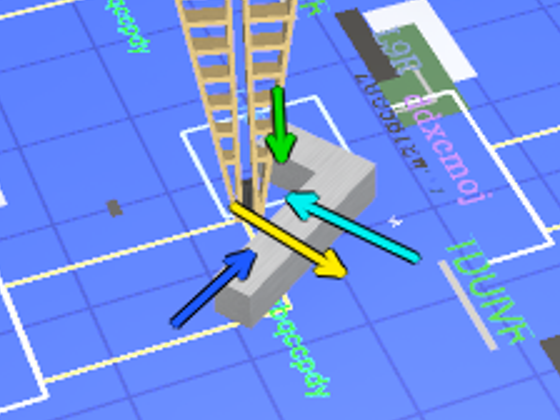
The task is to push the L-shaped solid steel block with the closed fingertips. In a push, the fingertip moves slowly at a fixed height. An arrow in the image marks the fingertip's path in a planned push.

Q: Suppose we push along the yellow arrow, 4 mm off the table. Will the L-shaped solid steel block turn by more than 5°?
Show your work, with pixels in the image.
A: The push goes from (234, 207) to (340, 272).
In the image, it goes mostly right.
The center of mass is at (297, 216). Projected to the push's height, it's at (297, 226).
The push's line passes below the center of mass.
Pushing right, below the center of mass, turns it counterclockwise.
Answer: Yes
